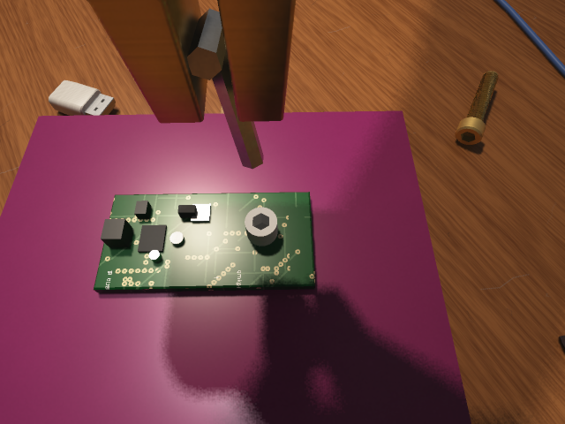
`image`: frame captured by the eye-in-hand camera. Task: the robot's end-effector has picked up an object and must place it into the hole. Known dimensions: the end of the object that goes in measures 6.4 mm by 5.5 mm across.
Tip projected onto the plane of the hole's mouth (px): [260, 222]
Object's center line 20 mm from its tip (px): [233, 97]
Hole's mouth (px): [260, 221]
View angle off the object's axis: 49.3°
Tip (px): [253, 161]
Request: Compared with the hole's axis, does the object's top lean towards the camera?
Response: No
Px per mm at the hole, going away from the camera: 2.5
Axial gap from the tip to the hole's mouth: 37 mm
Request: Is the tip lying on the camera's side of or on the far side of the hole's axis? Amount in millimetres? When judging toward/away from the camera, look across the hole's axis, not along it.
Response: 1 mm to the camera's side
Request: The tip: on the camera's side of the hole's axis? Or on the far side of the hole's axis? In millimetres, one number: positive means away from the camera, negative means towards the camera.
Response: -1
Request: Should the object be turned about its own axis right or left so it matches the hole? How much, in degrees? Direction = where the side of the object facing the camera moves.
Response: 0.0°
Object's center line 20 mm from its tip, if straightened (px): [247, 108]
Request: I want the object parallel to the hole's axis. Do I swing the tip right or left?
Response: Left
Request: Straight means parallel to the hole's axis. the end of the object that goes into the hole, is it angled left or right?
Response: right
